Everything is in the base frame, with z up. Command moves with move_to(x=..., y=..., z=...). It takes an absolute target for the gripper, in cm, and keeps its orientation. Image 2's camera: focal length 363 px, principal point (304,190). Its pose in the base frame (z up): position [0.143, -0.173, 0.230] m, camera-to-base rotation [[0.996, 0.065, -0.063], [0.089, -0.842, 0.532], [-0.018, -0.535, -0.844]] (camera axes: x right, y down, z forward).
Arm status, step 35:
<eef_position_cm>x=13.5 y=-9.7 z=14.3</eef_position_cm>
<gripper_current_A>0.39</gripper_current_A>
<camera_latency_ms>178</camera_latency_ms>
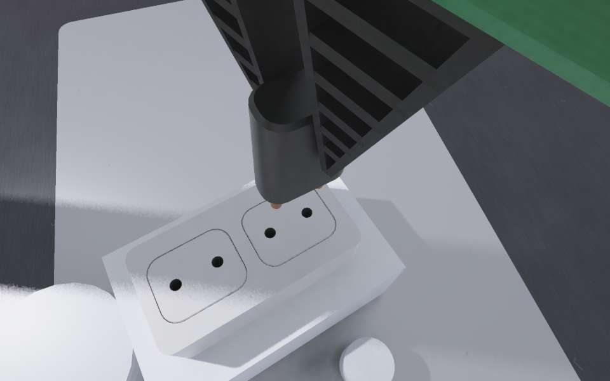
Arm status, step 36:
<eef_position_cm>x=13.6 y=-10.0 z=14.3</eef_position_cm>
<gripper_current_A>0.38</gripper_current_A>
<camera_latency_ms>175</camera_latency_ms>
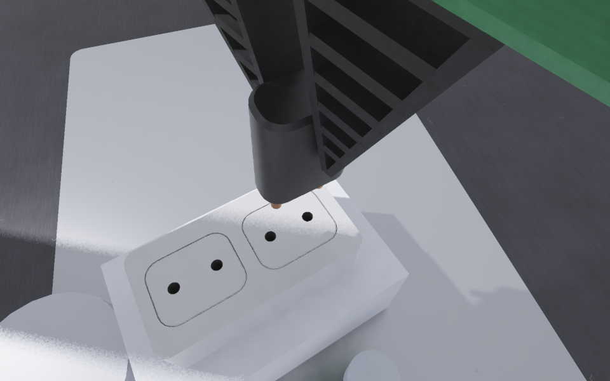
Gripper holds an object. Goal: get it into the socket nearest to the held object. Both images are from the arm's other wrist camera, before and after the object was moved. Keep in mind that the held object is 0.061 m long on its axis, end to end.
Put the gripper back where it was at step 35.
move_to(x=13.5, y=-9.7, z=14.3)
